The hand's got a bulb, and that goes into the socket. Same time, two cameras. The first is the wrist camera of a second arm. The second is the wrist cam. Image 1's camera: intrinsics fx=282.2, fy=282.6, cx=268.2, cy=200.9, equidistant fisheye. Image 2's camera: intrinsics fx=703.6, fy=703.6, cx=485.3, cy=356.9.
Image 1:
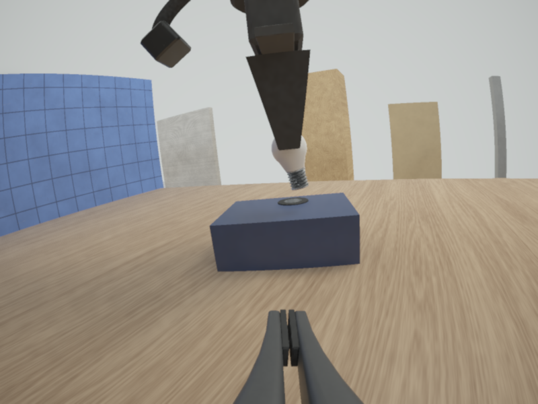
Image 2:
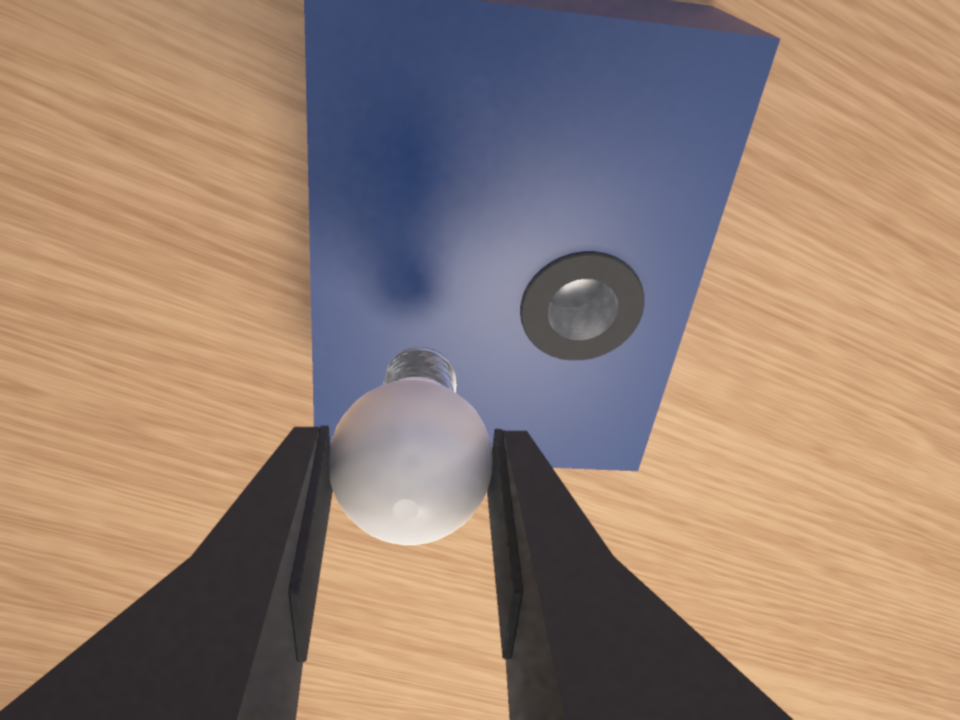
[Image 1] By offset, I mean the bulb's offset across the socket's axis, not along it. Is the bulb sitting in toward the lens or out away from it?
in
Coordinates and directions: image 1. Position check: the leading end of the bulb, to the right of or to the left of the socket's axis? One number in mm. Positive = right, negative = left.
6.6
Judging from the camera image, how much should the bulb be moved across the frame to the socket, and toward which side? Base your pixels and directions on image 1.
6.6 mm toward the left
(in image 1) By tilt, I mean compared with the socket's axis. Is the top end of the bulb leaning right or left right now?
Left
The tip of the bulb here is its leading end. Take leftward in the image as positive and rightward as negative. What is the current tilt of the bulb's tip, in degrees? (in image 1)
-10°
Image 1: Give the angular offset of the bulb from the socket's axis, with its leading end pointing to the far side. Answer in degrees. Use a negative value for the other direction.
3
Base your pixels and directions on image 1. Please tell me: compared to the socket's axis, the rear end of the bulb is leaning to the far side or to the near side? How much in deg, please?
near side, 3 deg
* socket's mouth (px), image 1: (292, 200)
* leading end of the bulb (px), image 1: (300, 187)
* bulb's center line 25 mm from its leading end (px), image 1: (290, 154)
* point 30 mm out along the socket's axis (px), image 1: (289, 166)
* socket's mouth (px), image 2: (582, 310)
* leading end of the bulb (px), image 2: (420, 377)
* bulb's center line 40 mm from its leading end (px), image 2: (407, 499)
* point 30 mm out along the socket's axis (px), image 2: (612, 396)
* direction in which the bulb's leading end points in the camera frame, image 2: [-0.03, -0.41, 0.91]
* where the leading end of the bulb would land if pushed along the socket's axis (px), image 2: (421, 331)
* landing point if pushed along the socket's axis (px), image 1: (302, 209)
